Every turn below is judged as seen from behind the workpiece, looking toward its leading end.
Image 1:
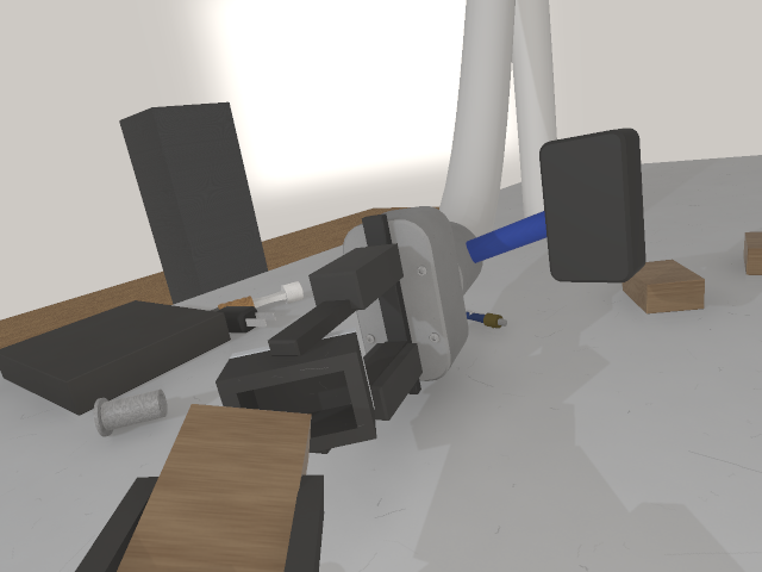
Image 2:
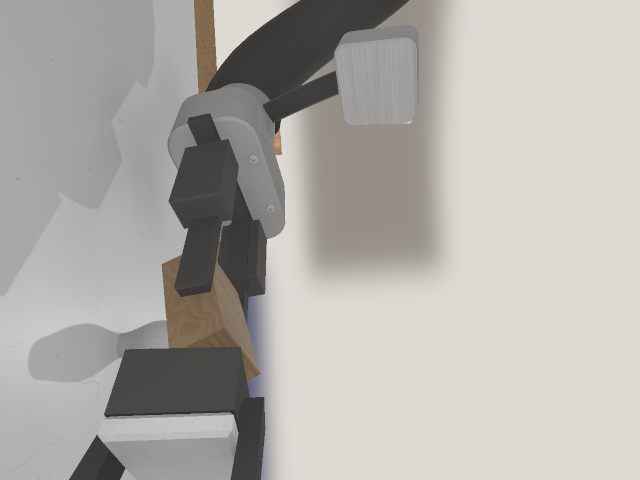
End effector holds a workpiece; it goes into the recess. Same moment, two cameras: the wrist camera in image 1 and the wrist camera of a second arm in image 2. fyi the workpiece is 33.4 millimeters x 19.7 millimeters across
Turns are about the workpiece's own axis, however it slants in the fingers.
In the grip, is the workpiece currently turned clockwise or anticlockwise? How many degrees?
5° clockwise
